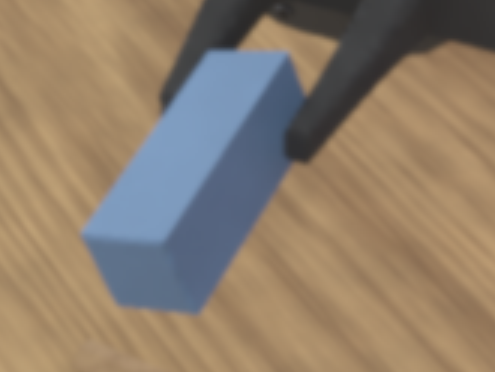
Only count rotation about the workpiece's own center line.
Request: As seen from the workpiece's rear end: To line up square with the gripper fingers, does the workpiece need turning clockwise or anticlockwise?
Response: Anticlockwise

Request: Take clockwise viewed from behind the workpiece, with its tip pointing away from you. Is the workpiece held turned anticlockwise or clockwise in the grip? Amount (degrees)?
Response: 18° clockwise
